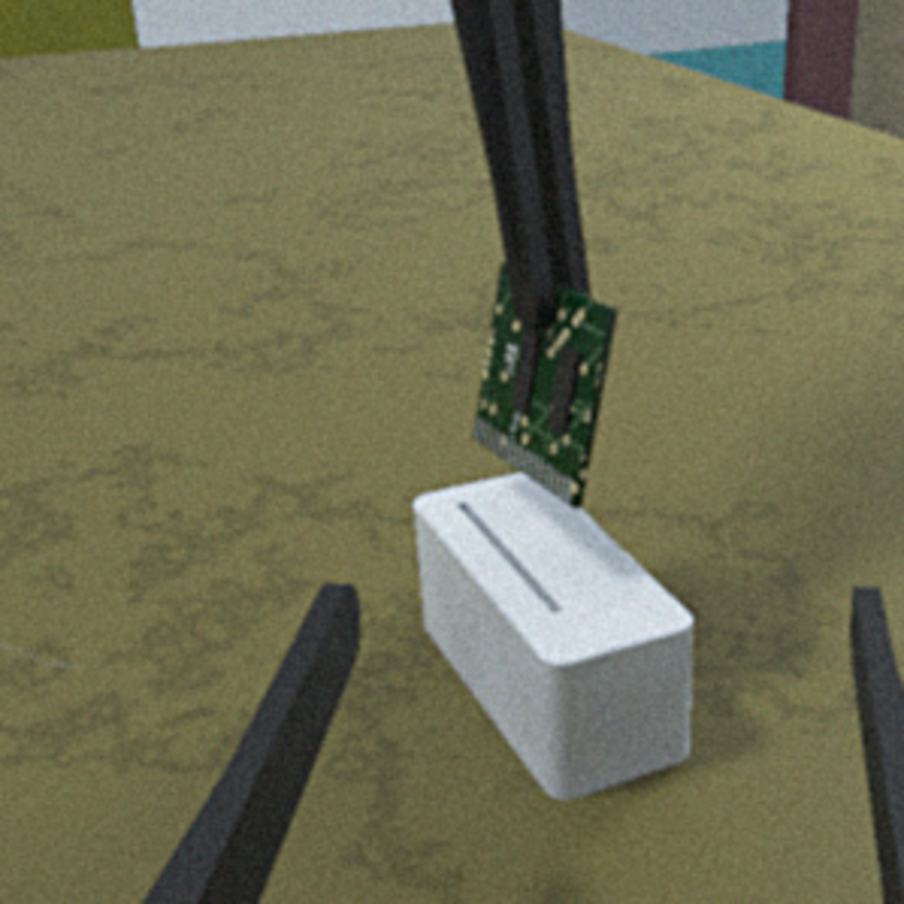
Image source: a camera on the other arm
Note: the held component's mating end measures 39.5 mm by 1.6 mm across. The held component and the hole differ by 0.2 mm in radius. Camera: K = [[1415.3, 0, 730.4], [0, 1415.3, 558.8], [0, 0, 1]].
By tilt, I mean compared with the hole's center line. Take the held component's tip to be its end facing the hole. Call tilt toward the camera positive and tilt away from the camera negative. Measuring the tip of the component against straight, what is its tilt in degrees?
+12.7°
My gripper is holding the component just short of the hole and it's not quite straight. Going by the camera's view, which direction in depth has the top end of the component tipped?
Away from the camera
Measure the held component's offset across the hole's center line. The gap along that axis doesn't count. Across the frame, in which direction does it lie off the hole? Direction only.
right
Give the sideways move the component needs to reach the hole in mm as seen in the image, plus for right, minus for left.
-3.4 mm
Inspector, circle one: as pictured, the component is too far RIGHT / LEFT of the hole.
Right
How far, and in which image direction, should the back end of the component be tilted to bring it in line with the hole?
12.1° to the left
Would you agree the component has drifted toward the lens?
No
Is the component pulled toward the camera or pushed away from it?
pushed
